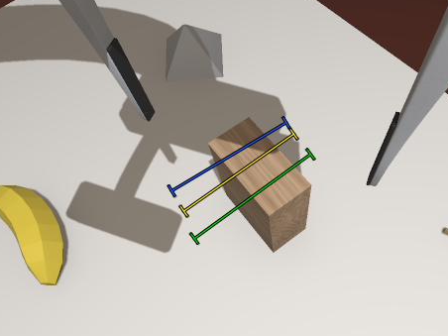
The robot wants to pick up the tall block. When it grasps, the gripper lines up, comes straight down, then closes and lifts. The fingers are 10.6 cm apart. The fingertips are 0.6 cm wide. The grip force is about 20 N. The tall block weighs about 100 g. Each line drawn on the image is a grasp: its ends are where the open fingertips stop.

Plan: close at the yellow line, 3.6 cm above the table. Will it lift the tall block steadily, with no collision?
Yes.
